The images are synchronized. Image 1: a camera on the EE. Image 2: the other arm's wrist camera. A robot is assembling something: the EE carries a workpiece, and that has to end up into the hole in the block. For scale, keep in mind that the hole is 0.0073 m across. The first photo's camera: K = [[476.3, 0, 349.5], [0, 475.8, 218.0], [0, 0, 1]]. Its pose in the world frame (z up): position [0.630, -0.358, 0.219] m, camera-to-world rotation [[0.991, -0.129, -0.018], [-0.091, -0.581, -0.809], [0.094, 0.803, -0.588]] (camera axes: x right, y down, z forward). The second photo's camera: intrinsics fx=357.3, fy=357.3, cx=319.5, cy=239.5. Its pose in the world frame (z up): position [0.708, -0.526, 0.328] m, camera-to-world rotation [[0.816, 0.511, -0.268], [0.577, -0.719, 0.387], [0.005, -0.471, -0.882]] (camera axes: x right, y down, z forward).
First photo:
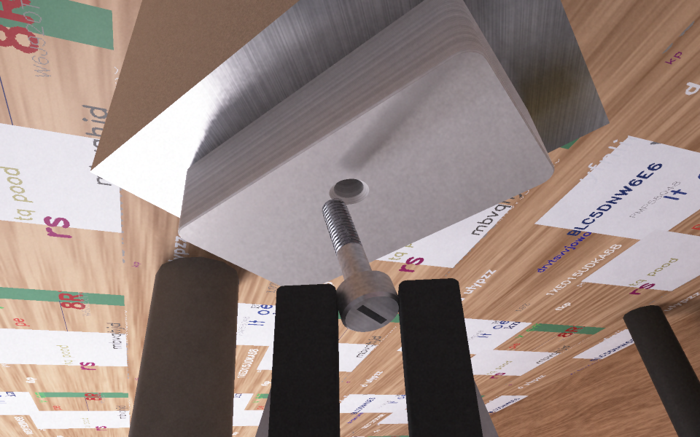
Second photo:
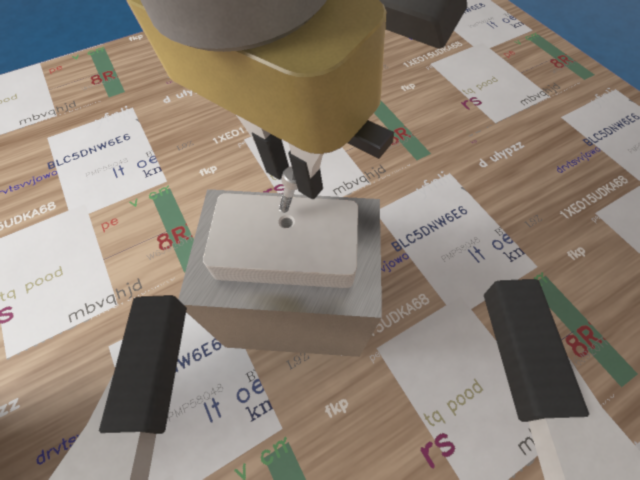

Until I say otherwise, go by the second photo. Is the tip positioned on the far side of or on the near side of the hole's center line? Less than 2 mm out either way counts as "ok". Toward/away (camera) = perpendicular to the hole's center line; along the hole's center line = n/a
Far side

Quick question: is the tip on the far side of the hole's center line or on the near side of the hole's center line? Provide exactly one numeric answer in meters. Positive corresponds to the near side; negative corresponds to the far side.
-0.0050

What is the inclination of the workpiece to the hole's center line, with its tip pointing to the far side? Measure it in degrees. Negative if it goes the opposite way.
-0.3

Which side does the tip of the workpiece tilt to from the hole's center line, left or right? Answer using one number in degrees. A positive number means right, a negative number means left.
-14.9

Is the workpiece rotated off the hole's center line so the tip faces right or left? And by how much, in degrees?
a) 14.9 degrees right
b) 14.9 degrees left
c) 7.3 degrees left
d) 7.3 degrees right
b
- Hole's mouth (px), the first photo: (349, 192)
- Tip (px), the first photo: (334, 207)
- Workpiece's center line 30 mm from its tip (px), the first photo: (370, 309)
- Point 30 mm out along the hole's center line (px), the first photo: (362, 303)
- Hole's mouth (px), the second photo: (286, 221)
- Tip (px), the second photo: (283, 208)
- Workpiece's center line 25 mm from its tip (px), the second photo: (291, 181)
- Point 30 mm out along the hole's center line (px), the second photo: (282, 192)
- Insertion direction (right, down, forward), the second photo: [0.00, 0.47, 0.88]
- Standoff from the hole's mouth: 0.0066 m
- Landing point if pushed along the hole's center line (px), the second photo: (284, 214)
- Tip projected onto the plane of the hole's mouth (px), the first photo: (331, 185)
